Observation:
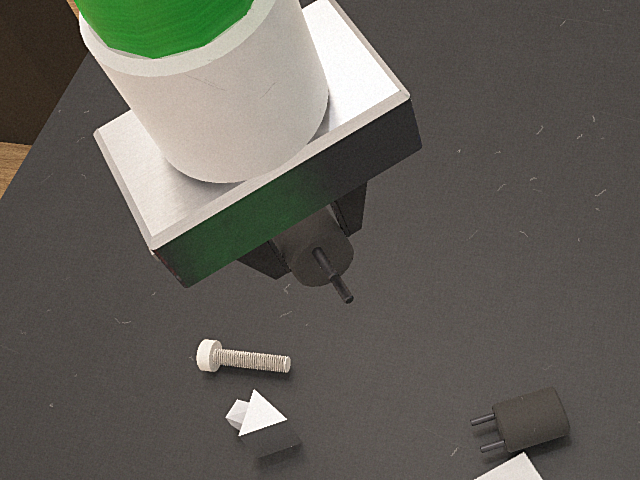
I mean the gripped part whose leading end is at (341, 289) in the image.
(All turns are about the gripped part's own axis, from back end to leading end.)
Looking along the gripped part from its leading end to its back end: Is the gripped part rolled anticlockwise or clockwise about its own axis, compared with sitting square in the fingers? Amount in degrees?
3 degrees anticlockwise
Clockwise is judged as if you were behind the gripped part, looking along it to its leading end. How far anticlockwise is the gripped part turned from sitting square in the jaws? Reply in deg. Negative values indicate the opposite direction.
-3
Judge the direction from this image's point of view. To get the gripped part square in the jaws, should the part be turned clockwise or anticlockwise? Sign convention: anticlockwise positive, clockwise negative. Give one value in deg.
-3
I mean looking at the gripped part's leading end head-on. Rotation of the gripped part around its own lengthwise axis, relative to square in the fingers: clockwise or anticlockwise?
anticlockwise
